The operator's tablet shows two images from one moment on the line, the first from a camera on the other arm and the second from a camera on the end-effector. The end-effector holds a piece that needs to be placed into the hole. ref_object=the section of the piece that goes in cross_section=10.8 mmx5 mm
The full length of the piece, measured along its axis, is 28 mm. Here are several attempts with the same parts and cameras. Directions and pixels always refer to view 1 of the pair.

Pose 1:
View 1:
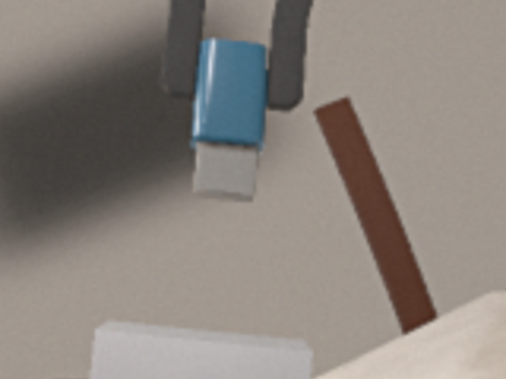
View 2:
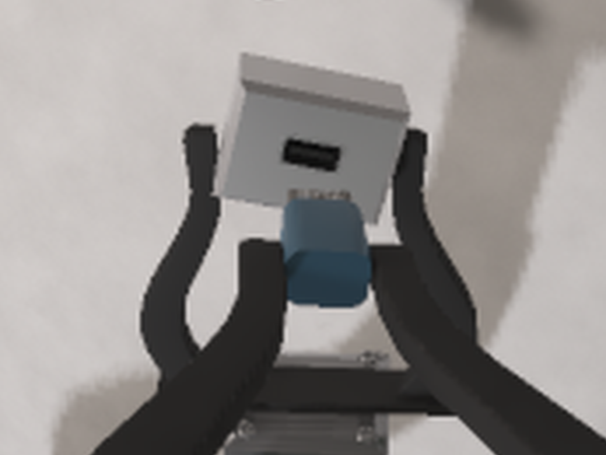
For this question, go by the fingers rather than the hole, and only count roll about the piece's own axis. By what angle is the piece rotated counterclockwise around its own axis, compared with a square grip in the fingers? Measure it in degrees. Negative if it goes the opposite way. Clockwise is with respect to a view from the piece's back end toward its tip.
0
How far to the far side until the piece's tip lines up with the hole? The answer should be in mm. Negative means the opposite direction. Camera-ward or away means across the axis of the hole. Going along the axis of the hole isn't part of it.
-2.7

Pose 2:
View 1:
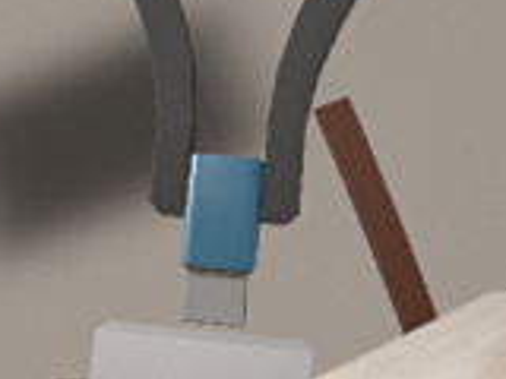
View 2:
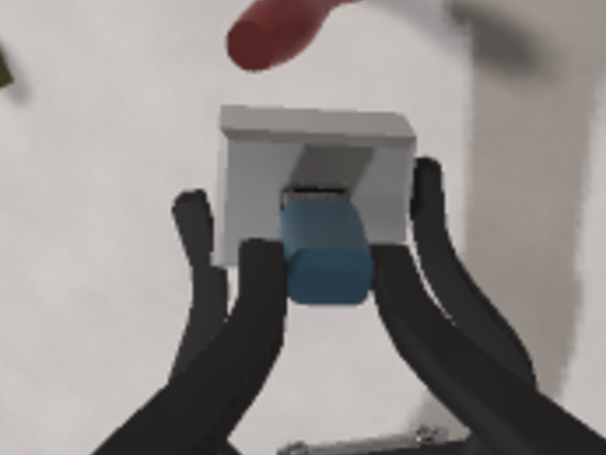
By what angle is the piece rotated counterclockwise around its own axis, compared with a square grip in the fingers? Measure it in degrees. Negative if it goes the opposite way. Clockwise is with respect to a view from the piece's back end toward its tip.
0
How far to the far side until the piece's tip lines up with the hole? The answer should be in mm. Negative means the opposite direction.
0.0

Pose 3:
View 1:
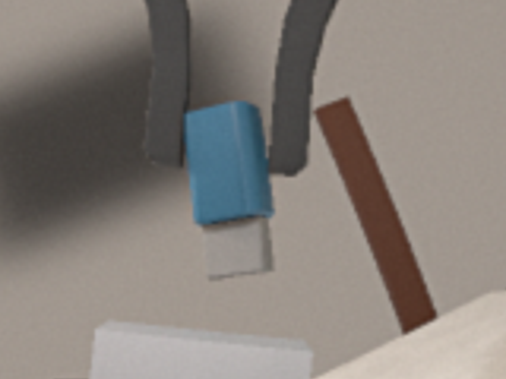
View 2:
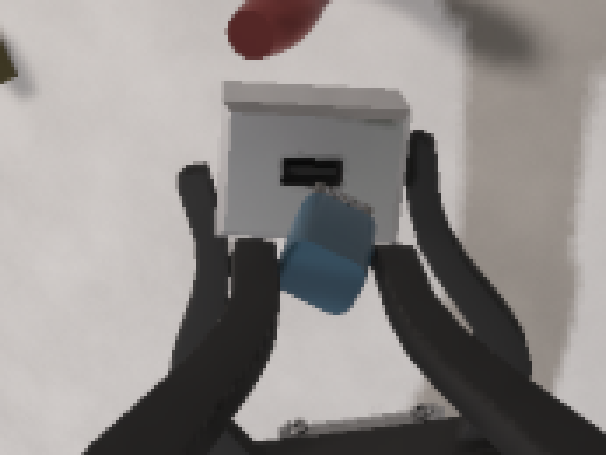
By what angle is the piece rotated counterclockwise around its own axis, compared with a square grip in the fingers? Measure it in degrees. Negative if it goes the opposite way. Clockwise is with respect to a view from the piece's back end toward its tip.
-21
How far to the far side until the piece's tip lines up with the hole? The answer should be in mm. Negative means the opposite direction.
+2.7
